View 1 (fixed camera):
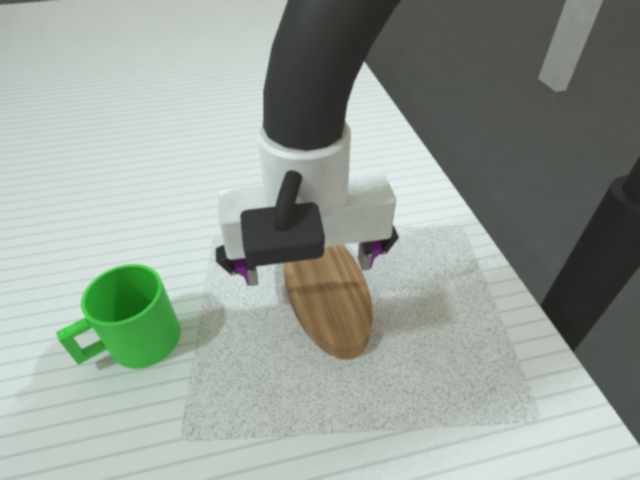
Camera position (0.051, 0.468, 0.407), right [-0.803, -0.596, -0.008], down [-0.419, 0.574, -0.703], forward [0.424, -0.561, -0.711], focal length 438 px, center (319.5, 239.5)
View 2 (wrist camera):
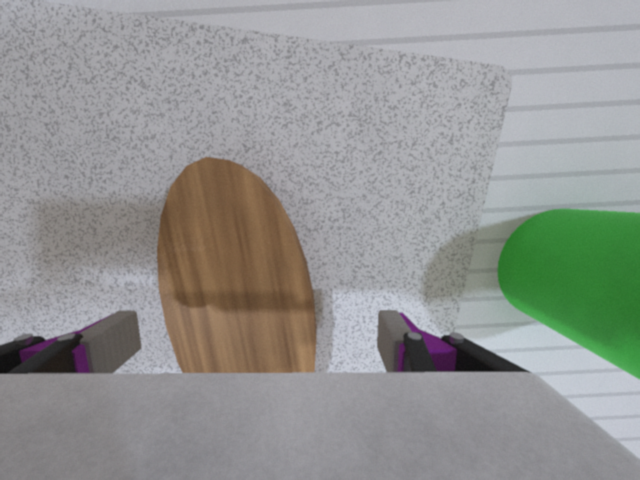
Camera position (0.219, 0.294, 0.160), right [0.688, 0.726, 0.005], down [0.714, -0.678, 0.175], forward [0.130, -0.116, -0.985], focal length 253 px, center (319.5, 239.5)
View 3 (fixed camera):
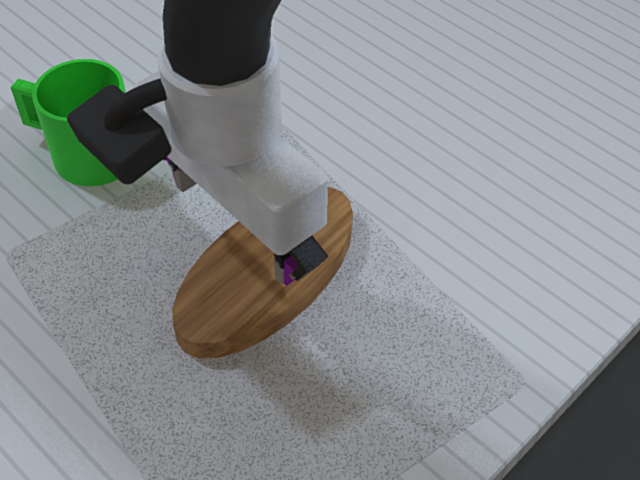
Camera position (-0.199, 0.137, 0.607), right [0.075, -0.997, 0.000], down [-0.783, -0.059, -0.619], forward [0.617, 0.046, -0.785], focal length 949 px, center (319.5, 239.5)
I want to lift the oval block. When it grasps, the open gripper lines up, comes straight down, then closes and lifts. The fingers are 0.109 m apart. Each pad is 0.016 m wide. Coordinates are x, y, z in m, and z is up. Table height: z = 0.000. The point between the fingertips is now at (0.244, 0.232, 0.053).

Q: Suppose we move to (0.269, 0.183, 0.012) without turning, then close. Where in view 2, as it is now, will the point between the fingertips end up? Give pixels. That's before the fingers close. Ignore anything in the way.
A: (248, 369)

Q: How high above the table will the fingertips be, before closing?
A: 0.012 m

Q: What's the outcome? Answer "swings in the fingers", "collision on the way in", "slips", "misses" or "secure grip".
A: secure grip

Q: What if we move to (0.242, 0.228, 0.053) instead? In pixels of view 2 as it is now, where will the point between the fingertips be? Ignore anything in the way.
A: (248, 333)

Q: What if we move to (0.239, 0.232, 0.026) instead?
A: (263, 298)

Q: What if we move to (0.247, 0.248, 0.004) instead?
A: (296, 277)

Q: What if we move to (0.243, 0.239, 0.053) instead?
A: (267, 318)

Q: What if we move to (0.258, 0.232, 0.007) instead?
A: (290, 307)

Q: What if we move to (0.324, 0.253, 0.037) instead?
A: (395, 387)

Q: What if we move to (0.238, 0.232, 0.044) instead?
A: (253, 311)
